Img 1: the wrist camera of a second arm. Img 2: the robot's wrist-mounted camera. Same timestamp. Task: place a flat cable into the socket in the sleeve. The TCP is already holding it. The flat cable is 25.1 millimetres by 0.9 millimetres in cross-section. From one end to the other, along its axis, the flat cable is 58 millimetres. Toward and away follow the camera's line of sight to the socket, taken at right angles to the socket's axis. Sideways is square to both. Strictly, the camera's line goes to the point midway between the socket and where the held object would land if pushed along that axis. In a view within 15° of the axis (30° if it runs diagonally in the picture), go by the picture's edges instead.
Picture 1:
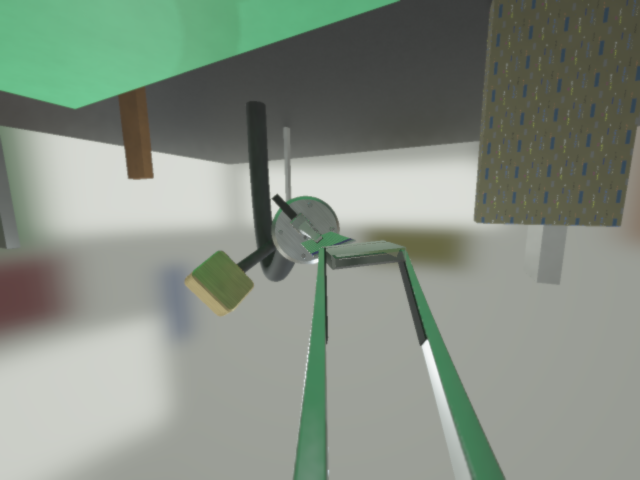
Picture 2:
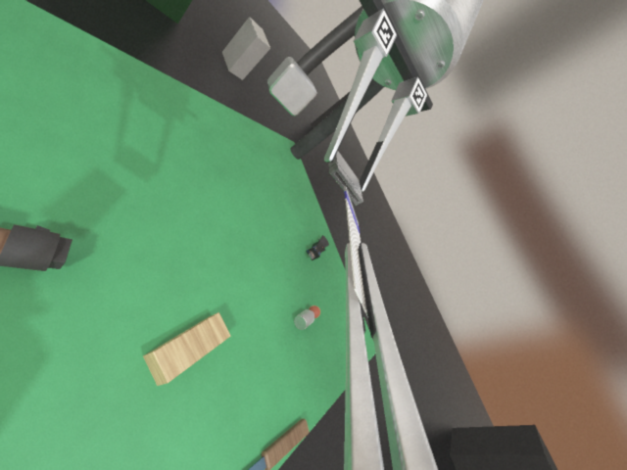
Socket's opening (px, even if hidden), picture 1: (353, 249)
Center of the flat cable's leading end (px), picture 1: (335, 248)
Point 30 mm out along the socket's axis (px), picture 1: (338, 241)
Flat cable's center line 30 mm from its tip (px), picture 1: (323, 242)
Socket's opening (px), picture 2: (347, 188)
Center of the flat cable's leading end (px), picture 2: (351, 205)
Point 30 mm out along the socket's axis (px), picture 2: (352, 224)
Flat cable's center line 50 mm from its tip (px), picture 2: (361, 288)
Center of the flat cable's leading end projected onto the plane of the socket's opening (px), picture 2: (347, 181)
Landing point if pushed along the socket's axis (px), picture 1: (345, 255)

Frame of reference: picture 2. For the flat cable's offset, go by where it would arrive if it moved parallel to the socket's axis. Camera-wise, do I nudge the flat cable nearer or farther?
farther

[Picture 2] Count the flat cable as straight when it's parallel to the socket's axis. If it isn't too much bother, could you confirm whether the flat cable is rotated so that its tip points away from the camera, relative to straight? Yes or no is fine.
Yes

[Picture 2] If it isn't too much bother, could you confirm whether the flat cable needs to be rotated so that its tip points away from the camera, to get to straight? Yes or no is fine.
No

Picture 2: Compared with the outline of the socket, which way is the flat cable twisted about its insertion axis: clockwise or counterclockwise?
It's twisted clockwise.

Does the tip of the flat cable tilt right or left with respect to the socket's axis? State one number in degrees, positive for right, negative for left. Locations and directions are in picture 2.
1

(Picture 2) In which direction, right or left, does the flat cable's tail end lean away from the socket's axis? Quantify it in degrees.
Left, 1 deg

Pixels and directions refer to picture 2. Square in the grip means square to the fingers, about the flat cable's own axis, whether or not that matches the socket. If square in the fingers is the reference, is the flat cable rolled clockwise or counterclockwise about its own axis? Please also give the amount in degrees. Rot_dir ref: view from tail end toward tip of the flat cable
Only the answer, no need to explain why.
Counterclockwise, 23 deg

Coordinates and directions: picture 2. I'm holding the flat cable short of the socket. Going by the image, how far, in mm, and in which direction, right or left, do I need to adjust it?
0.7 mm, left

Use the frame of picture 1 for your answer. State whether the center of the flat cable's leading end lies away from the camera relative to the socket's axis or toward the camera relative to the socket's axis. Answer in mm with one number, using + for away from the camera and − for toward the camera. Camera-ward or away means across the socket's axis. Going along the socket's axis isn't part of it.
-1.8

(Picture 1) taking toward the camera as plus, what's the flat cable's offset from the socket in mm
+1.8 mm
